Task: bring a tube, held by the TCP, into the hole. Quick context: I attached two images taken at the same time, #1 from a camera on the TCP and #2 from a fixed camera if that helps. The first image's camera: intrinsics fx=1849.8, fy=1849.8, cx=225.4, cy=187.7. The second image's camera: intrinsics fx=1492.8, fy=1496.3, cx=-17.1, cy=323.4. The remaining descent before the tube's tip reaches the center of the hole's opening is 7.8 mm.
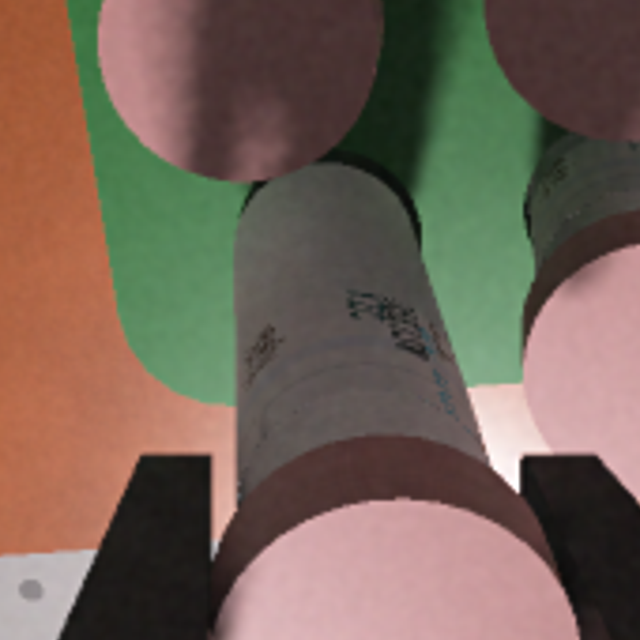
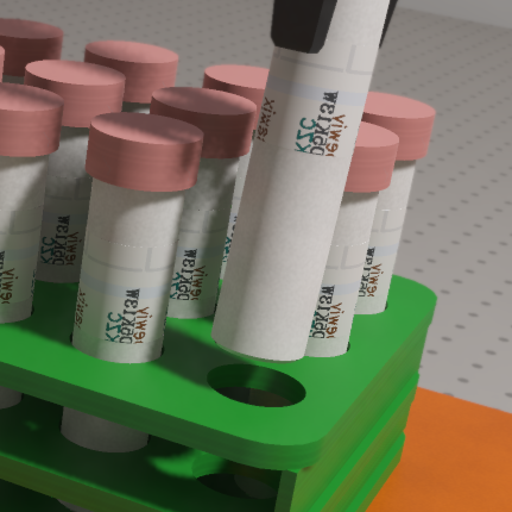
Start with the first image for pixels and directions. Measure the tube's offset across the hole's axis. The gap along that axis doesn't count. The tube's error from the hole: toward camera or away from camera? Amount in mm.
Toward camera, 1.4 mm.
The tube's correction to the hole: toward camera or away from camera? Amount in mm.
Away from camera, 1.4 mm.
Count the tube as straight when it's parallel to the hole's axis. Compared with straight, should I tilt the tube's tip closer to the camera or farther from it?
Closer to the camera.
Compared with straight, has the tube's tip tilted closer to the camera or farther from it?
Farther from the camera.
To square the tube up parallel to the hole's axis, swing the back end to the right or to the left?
left
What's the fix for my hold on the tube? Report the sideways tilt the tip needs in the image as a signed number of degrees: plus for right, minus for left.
7°
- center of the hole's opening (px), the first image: (329, 238)
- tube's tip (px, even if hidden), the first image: (323, 247)
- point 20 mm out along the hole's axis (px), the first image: (314, 297)
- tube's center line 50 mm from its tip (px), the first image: (354, 432)
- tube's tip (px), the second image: (256, 348)
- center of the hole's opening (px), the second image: (256, 384)
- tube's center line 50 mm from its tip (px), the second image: (311, 111)
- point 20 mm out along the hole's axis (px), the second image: (272, 296)
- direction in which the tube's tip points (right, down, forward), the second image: [-0.17, 0.94, 0.29]
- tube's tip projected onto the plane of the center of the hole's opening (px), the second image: (250, 382)
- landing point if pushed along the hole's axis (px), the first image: (329, 226)
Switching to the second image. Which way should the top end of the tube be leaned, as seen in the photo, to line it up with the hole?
Left
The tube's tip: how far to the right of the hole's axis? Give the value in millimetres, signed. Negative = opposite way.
-1.3
